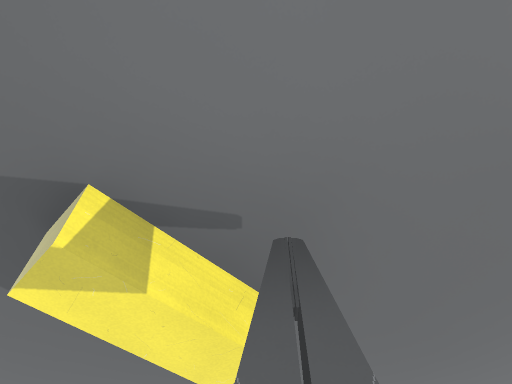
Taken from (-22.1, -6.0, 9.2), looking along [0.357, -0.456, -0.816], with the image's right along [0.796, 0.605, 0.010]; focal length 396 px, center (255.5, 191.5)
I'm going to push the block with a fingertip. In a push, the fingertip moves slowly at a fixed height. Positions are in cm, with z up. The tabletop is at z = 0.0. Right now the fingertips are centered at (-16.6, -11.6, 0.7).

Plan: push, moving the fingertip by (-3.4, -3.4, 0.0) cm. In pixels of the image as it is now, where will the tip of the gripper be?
(126, 259)

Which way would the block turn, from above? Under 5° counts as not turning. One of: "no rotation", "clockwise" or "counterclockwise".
counterclockwise
